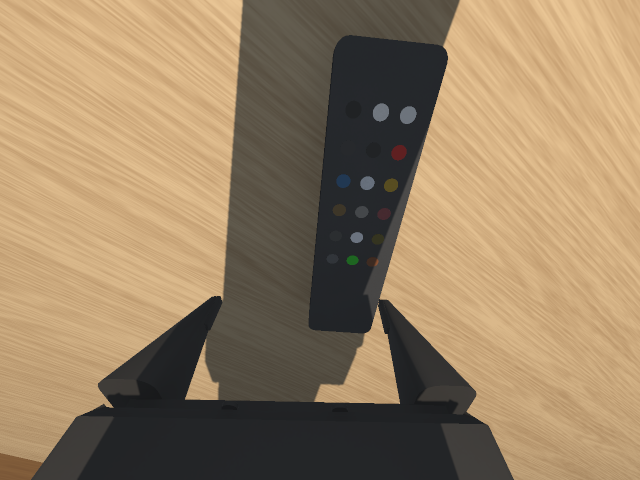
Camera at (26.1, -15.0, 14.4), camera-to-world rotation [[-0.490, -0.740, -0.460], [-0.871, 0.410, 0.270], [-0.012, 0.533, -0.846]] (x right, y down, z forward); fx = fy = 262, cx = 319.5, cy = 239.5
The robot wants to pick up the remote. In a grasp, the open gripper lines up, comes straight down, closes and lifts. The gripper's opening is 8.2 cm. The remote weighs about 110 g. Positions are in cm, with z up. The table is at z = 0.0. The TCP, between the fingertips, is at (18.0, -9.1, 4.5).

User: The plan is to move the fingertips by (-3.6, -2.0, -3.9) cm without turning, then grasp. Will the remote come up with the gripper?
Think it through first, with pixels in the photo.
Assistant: Open fingertips: (296, 281) and (415, 283)
Their height above the table: 0.6 cm
Way in: clear.
The fingers overlap it by 1.2 cm from their tips.
Width at the pads: 4.4 cm
Once gripped, the pads press on it head-on.
Weight: about 110 g
Center of mass: (356, 223), 4.8 cm horizontally from the middle of where it's gripped
The pads can hold that.
Answer: Yes

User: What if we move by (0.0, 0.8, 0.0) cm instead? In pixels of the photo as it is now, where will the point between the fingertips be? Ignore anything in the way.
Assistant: (287, 305)

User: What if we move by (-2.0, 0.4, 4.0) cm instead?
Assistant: (309, 401)

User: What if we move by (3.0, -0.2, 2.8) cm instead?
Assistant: (257, 302)

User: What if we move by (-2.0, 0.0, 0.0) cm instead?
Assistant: (318, 323)
